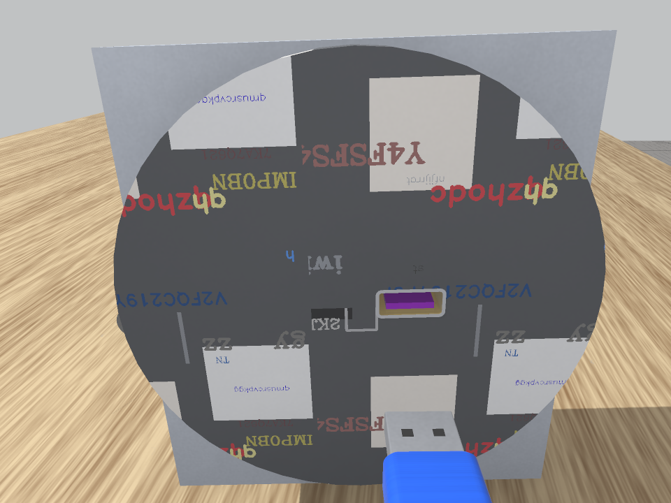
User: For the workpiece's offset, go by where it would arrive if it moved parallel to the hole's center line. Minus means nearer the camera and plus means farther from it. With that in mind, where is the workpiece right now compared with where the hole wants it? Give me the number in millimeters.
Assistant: +15 mm
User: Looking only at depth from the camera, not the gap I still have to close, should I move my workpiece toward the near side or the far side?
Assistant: Toward the near side.
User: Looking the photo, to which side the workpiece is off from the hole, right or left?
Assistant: Left
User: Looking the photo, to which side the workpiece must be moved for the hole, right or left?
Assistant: Right
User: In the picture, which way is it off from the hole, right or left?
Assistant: left
